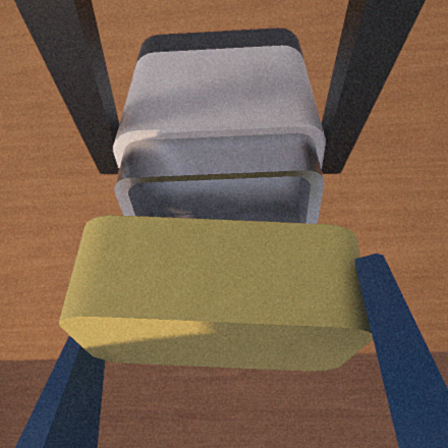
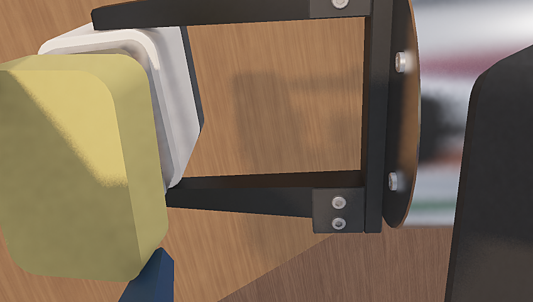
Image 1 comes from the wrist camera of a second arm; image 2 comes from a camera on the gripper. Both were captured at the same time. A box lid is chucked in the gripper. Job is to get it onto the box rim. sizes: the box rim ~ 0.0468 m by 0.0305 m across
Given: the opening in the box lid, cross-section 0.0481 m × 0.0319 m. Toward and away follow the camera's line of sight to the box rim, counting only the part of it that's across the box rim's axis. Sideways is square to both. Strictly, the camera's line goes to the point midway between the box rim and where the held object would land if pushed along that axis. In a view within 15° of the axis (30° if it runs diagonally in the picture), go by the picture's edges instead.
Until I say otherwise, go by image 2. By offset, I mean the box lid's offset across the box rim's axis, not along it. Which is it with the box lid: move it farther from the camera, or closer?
Move it farther from the camera, 3 mm.
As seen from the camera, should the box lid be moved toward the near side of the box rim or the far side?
far
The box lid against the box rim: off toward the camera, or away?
toward the camera
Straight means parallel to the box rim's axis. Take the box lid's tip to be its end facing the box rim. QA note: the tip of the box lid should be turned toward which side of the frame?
Left
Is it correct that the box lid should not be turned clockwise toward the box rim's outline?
Yes
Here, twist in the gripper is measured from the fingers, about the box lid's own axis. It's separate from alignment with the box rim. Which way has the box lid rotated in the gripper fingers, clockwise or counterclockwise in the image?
Clockwise
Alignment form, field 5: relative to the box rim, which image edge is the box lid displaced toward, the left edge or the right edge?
Right edge
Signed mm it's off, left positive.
-3 mm
